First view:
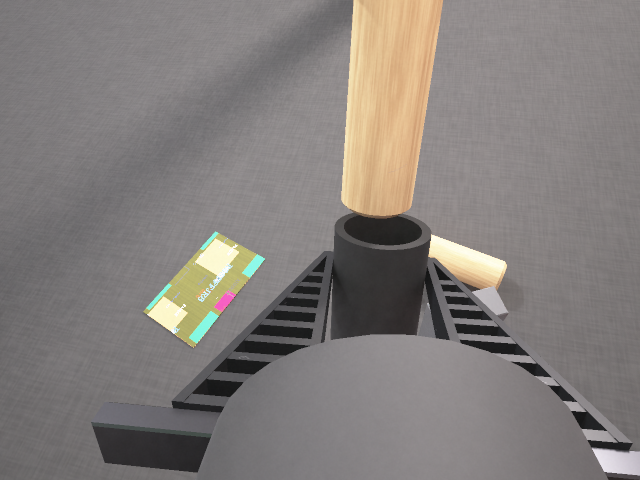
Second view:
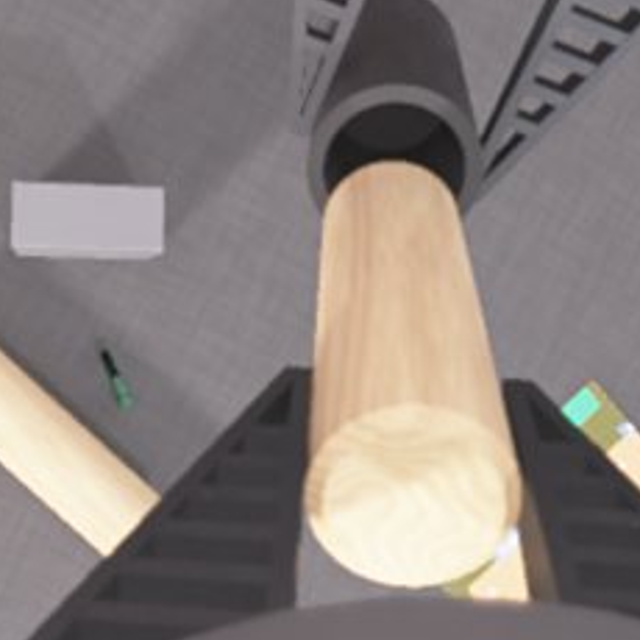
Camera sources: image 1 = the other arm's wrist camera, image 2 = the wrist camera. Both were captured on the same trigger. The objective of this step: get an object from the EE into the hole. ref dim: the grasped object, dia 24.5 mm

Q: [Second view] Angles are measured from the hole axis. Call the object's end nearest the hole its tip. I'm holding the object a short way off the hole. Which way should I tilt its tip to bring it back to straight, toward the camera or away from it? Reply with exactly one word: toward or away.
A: toward
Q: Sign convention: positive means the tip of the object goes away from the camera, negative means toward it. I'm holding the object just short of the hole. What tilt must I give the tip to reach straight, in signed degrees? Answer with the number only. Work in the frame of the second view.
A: -4.2
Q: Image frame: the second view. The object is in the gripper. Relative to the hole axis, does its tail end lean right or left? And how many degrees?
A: 0.8° right
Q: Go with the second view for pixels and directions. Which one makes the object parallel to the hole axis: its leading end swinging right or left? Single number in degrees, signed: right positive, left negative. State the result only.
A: +0.8
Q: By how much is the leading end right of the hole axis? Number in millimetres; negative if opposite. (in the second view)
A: -1.1
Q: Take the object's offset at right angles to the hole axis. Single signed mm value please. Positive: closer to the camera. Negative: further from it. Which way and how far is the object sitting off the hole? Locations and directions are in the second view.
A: -8.2
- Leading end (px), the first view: (375, 205)
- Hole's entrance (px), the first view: (382, 228)
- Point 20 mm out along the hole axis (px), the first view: (387, 171)
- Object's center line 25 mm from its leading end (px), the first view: (383, 135)
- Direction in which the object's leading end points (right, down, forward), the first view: [-0.03, 0.87, 0.50]
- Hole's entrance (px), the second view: (394, 170)
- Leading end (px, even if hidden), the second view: (390, 222)
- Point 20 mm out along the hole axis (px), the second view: (396, 214)
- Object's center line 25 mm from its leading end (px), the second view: (394, 274)
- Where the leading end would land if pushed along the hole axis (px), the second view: (390, 211)
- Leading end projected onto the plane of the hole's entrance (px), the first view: (374, 218)
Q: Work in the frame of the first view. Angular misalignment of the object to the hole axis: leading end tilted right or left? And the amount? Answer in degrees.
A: 1.4° left
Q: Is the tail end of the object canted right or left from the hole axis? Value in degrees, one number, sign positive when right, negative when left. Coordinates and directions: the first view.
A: +1.4
